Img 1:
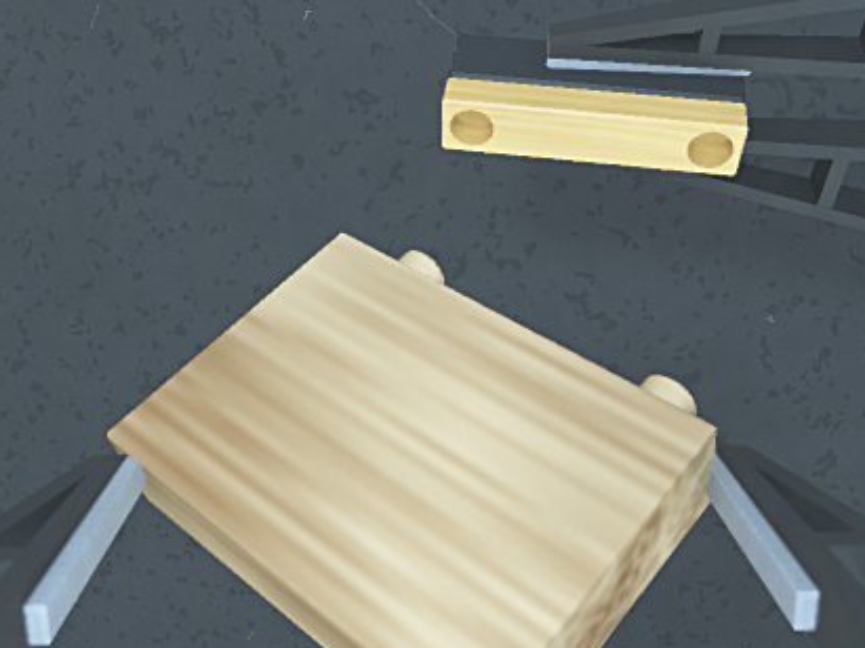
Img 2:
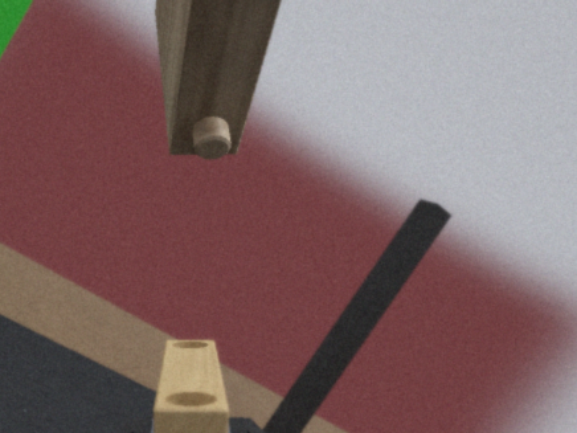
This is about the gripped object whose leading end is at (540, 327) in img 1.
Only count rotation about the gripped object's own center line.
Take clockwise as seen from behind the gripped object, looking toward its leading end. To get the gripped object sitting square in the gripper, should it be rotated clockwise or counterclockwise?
Clockwise

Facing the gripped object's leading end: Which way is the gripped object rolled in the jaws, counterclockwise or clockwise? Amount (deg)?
12° clockwise

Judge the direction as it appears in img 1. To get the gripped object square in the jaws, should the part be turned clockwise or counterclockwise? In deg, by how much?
12° clockwise

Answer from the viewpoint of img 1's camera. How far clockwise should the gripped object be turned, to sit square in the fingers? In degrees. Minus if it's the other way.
12
